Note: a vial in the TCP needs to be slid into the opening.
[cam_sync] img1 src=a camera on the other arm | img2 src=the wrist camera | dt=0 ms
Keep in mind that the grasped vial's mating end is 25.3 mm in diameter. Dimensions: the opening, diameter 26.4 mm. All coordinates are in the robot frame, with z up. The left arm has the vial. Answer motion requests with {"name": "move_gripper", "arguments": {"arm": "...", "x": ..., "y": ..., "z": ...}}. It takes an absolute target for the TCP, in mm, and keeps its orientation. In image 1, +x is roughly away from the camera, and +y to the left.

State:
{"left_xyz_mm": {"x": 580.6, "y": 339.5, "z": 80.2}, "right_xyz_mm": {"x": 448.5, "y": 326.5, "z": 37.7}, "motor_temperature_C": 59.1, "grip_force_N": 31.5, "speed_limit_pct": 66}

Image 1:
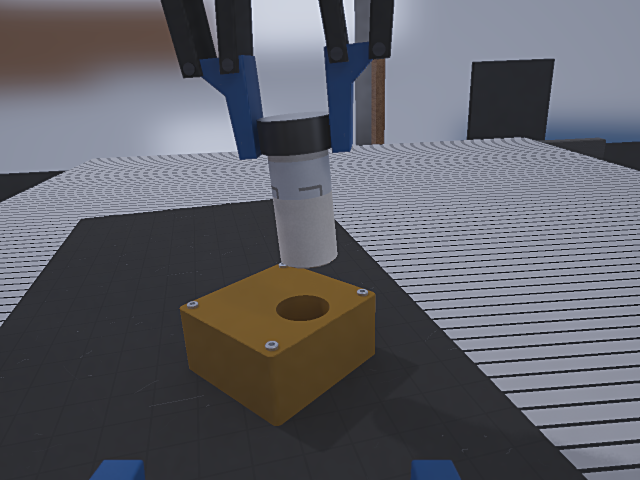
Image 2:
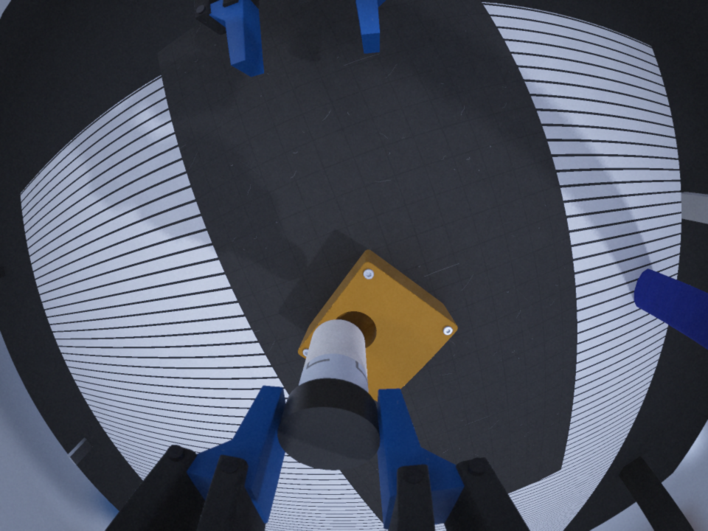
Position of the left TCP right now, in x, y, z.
{"x": 580.6, "y": 339.5, "z": 80.2}

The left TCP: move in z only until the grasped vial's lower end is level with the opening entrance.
{"name": "move_gripper", "arguments": {"arm": "left", "x": 580.6, "y": 339.5, "z": 50.1}}
